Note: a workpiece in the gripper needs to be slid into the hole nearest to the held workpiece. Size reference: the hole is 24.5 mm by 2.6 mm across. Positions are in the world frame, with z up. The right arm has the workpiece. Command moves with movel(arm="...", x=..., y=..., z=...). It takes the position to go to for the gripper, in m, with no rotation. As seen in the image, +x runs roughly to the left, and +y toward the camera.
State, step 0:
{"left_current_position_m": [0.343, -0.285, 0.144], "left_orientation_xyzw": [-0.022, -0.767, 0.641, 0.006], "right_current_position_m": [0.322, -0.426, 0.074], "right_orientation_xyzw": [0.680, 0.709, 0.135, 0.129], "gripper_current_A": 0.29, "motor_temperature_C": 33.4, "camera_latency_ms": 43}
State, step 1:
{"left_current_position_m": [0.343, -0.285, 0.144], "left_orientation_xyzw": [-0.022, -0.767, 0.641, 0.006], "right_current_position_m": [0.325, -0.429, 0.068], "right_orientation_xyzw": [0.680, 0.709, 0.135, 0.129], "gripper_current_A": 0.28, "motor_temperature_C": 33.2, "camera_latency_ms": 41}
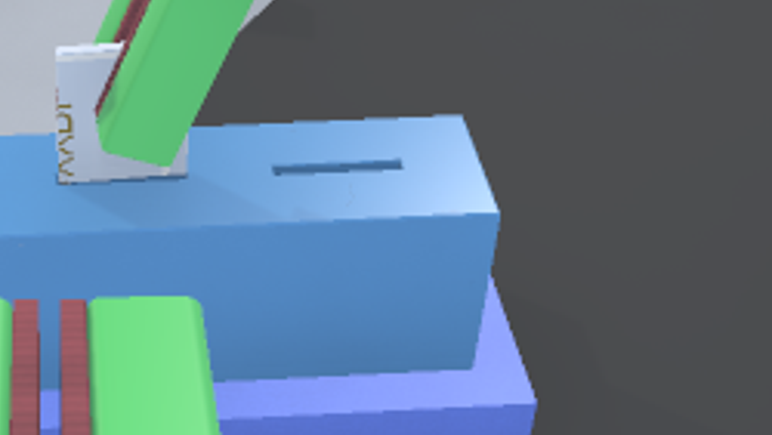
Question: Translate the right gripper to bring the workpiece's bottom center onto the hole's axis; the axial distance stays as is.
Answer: movel(arm="right", x=0.325, y=-0.429, z=0.068)

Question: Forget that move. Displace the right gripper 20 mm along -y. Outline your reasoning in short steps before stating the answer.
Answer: Now at [0.325, -0.429, 0.068]
Move by [0.000, -0.020, 0.000]
x: 0.325 + 0.000 = 0.325
y: -0.429 - 0.020 = -0.449
z: 0.068 + 0.000 = 0.068
So: movel(arm="right", x=0.325, y=-0.449, z=0.068)

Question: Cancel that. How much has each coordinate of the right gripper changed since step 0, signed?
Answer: [0.003, -0.003, -0.006]

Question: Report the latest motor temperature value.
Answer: 33.2 C
